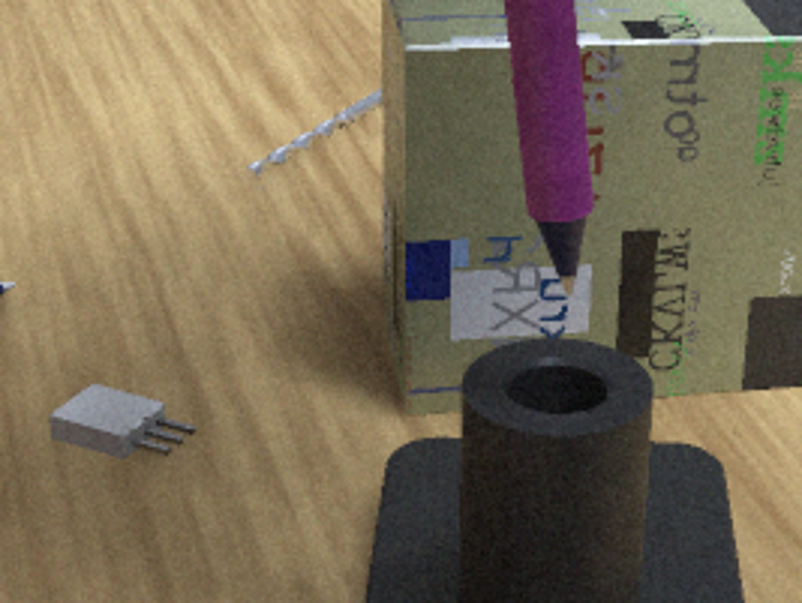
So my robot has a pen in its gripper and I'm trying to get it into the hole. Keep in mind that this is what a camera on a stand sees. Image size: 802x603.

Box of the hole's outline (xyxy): [509, 360, 607, 410]
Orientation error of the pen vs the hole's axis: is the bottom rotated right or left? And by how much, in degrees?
Right, 8 degrees
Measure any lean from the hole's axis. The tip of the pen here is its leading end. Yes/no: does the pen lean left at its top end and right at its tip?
yes
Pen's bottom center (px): [569, 294]
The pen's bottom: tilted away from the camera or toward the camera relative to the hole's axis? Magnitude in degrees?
Toward, 2 degrees
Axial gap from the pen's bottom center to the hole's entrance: 0.016 m
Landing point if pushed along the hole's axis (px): [564, 407]
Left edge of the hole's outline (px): [508, 382]
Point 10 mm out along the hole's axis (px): [561, 315]
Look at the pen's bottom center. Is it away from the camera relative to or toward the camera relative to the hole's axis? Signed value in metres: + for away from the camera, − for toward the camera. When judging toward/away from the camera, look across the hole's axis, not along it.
-0.005
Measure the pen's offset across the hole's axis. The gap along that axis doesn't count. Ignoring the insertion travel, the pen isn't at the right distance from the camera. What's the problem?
It's too close to the camera.
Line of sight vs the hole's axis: 59 degrees
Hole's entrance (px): [558, 384]
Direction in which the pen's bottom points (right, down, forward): [0.07, 0.91, 0.40]
